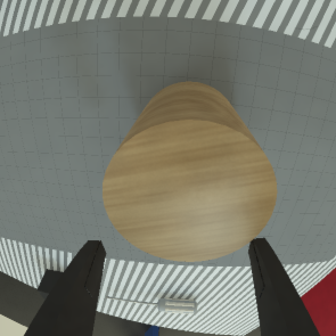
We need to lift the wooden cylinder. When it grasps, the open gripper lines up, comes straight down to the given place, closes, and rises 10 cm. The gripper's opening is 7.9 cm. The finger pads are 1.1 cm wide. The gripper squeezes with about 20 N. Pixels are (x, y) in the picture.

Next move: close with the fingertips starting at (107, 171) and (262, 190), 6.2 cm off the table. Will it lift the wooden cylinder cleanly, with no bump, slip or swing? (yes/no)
yes
